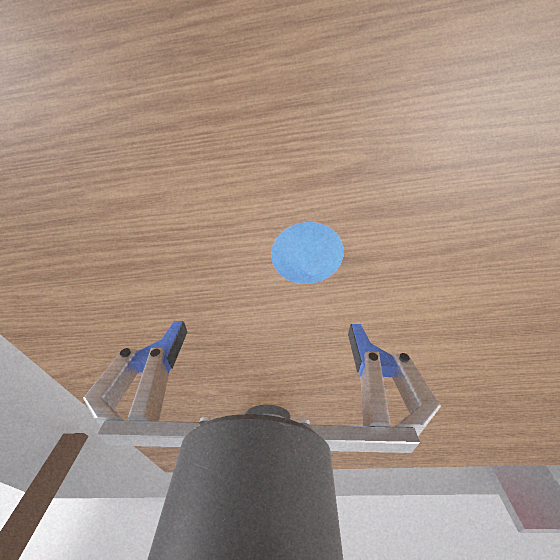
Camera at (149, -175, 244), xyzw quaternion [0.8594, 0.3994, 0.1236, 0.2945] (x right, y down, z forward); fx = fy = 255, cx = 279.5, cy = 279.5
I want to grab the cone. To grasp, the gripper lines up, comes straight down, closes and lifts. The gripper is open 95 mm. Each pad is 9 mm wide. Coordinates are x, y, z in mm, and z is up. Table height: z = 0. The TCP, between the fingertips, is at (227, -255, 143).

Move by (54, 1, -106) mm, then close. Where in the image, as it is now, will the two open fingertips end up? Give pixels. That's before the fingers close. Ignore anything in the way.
(263, 276) and (357, 277)

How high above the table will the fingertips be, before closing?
37 mm

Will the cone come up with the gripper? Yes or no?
No

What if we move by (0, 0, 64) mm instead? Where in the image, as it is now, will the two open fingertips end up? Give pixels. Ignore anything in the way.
(132, 452) and (382, 459)

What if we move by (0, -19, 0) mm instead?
(167, 339) and (322, 342)

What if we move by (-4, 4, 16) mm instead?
(174, 342) and (357, 345)

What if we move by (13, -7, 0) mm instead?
(196, 342) and (350, 345)

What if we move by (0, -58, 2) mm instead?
(132, 365) and (274, 368)

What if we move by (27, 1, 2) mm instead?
(220, 351) and (373, 354)

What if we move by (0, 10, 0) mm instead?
(195, 318) and (363, 321)

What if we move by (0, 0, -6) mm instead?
(189, 318) and (347, 321)
